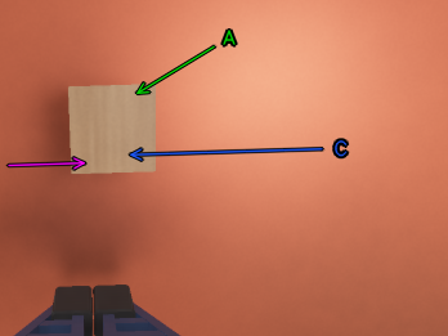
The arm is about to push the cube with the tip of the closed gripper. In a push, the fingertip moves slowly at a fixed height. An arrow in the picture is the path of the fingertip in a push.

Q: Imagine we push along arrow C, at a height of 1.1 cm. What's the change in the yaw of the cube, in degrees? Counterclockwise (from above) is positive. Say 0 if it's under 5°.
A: -38
